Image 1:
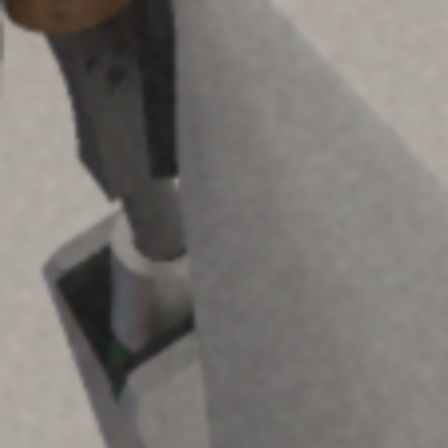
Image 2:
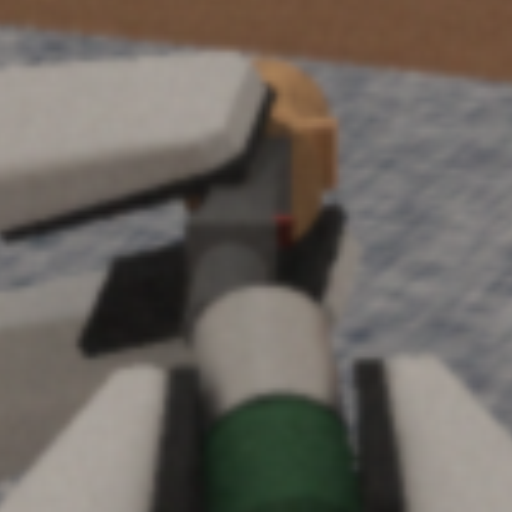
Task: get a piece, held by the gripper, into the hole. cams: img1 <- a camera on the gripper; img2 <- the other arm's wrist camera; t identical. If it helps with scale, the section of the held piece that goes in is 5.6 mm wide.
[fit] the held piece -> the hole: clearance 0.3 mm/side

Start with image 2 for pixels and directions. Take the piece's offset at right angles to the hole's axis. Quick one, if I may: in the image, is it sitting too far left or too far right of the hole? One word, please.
left
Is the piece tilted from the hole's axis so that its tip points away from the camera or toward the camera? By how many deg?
Toward, 13.8°
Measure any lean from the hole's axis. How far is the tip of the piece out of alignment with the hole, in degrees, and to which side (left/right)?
7.4 degrees, left
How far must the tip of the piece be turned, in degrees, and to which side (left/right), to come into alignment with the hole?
7.4 degrees, right
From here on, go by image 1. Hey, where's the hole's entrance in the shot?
(162, 237)
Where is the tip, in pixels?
(164, 237)
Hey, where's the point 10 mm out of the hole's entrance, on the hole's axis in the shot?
(165, 168)
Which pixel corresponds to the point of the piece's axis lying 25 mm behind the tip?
(97, 50)
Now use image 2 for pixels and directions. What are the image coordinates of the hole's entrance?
(261, 343)
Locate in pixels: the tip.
(219, 332)
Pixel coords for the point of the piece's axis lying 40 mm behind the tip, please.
(256, 159)
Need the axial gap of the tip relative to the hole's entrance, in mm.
4 mm
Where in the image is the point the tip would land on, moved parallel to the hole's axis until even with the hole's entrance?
(223, 362)
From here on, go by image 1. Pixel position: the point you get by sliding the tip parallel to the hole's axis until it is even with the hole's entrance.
(163, 263)
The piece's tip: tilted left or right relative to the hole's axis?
Right
